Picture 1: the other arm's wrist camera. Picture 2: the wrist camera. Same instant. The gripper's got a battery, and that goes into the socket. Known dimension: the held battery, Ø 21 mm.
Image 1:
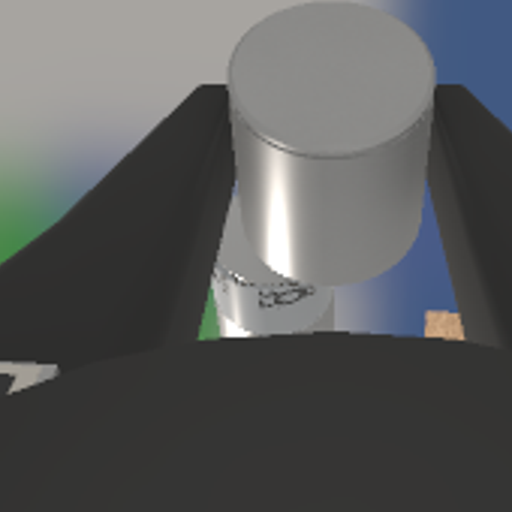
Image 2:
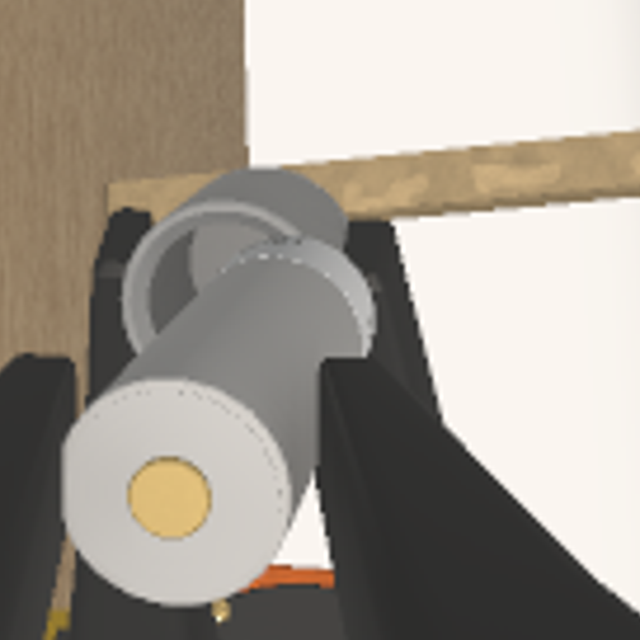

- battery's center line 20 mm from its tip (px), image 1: (274, 299)

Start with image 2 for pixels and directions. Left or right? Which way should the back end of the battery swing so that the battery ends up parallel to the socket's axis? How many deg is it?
0.1° right

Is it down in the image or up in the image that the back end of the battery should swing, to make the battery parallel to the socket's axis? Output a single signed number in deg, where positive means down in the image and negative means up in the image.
0.2
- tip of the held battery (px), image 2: (291, 317)
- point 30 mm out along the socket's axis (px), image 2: (176, 364)
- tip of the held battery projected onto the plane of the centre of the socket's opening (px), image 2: (301, 302)

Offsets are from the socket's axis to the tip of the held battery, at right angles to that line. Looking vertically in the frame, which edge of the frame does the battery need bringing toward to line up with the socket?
The bottom edge
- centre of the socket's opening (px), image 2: (224, 306)
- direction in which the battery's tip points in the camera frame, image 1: [0.00, -0.73, -0.68]
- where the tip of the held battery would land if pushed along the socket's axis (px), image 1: (267, 206)
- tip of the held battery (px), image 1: (269, 235)
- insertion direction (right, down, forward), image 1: [0.00, -0.73, -0.68]
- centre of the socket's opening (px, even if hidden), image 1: (331, 211)

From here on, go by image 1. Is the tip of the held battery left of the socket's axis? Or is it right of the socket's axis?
left
